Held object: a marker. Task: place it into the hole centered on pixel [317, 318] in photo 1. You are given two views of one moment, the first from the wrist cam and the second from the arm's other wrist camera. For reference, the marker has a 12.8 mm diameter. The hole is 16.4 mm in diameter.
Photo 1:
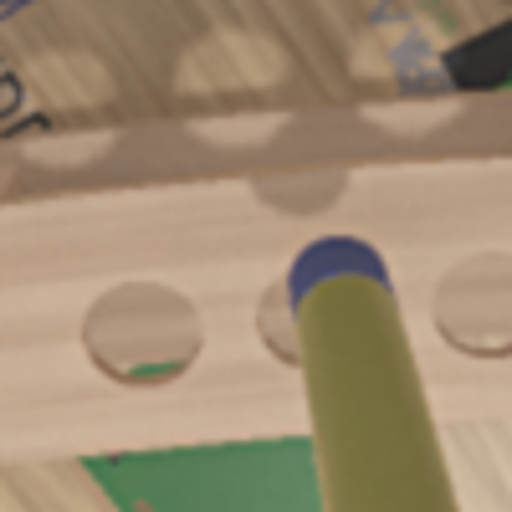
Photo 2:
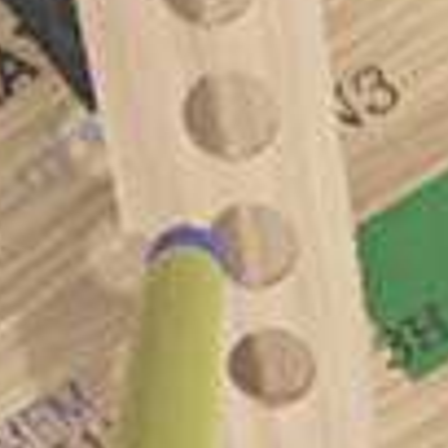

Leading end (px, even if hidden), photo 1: (337, 278)
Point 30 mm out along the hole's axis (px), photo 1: (325, 420)
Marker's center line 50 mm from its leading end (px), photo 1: (382, 471)
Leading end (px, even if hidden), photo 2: (187, 259)
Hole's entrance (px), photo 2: (251, 246)
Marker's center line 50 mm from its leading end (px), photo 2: (172, 368)
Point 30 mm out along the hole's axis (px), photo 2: (253, 309)
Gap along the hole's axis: 11 mm
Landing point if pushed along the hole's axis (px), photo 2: (189, 238)
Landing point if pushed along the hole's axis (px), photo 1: (333, 246)
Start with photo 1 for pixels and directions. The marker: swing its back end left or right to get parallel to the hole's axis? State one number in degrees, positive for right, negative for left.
-3
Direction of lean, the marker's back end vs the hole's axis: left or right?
Right
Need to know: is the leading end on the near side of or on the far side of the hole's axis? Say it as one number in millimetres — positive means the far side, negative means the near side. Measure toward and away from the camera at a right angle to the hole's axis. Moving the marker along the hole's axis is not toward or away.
-10
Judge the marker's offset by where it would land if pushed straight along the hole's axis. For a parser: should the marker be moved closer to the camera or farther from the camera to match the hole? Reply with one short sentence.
It should be moved farther from the camera.
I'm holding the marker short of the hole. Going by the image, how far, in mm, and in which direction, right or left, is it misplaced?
3 mm, right
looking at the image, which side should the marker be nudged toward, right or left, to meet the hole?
left
